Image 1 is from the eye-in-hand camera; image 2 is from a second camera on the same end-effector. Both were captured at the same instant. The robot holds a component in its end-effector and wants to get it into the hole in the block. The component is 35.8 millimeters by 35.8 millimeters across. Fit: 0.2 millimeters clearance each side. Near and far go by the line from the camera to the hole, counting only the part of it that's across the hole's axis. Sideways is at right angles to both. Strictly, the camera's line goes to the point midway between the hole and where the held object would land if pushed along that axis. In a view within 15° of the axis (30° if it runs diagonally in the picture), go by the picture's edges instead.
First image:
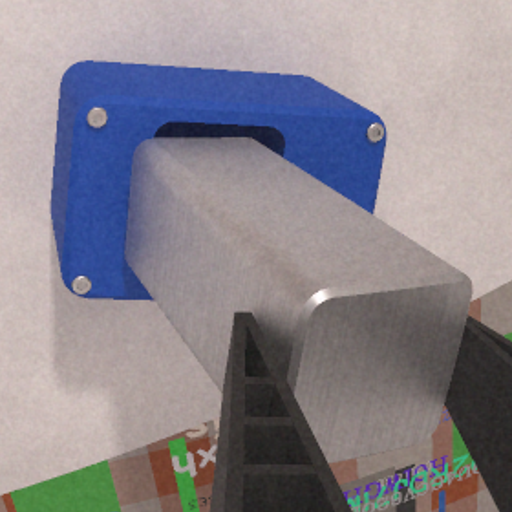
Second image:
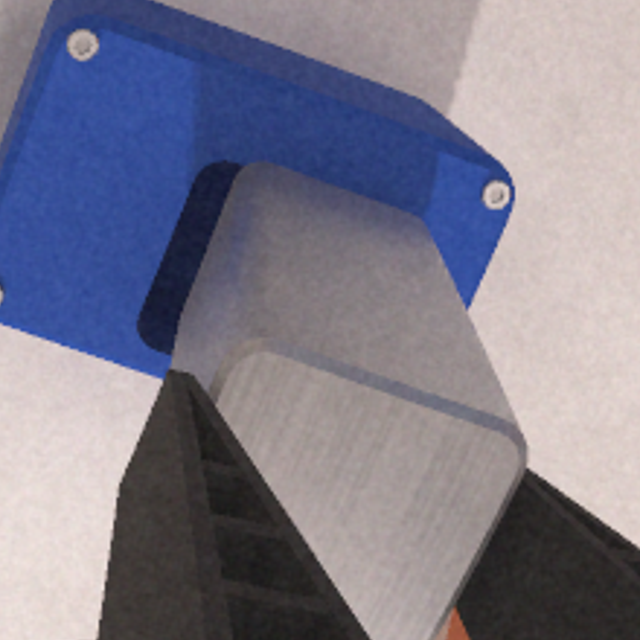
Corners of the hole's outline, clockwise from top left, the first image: (155, 120), (287, 127), (268, 253), (140, 250)
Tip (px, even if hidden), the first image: (192, 202)
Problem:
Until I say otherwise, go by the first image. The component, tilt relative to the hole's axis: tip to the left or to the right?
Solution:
Left
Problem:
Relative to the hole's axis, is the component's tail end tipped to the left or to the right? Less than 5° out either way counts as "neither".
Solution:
Right
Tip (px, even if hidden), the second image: (303, 283)
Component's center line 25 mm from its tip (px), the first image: (229, 237)
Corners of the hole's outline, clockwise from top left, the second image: (205, 151), (396, 219), (313, 403), (127, 341)
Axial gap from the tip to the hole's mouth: 3 mm
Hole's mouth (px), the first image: (214, 189)
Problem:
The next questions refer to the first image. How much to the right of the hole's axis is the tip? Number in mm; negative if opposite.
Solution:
-6
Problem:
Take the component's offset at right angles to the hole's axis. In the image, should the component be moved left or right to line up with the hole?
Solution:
Right
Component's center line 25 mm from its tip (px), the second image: (308, 330)
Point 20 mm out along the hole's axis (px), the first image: (234, 216)
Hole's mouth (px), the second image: (262, 282)
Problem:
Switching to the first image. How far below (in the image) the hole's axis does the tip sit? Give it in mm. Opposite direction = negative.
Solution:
2
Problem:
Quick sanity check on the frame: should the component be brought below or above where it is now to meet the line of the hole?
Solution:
Above
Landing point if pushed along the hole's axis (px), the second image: (301, 278)
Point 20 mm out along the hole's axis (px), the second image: (279, 323)
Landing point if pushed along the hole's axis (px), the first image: (190, 199)
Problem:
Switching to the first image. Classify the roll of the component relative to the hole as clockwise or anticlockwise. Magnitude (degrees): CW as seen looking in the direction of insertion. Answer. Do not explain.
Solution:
Anticlockwise, 1.3°
